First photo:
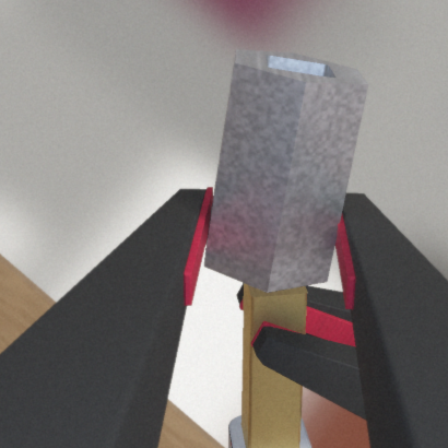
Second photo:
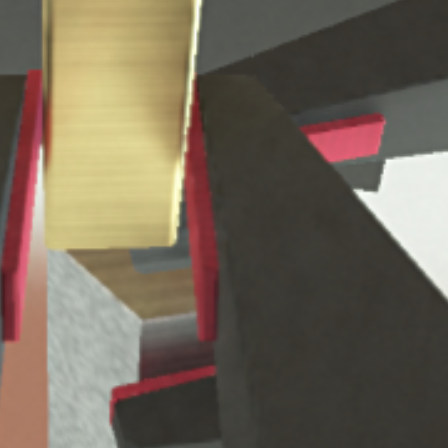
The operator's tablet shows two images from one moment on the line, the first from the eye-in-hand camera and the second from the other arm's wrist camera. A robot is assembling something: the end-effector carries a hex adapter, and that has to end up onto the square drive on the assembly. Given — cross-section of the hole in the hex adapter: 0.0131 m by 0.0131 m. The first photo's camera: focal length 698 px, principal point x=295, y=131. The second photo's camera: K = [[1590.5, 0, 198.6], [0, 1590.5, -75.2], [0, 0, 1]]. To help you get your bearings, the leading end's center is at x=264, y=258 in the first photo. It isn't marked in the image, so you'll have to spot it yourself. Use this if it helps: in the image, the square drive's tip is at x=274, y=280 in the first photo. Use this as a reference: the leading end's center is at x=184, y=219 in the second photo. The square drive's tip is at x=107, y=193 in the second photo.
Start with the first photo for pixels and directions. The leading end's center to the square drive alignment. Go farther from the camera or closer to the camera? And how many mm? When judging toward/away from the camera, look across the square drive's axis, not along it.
farther, 9.1 mm
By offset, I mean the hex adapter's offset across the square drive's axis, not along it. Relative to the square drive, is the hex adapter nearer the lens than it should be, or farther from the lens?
Nearer
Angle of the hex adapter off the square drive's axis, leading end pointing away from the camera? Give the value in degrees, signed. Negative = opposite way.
-1
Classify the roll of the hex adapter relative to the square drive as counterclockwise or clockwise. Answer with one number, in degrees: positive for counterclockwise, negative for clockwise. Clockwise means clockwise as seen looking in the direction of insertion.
-8
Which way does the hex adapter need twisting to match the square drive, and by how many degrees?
Counterclockwise, 8°
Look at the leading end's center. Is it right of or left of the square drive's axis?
left
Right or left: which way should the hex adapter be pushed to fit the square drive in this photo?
It should be pushed to the right.
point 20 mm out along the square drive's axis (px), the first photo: x=277, y=199
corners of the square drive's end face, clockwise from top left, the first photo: x=243, y=269, x=296, y=265, x=308, y=293, x=251, y=297
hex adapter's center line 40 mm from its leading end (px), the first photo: x=298, y=74
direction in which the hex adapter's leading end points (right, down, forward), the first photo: [-0.17, 0.95, 0.27]
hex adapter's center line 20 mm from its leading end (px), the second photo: x=175, y=344
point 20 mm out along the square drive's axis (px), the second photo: x=102, y=306
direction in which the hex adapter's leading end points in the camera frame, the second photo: [0.05, -0.81, -0.59]
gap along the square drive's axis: 10.3 mm
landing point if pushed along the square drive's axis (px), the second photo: x=190, y=159
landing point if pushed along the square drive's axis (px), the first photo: x=263, y=301
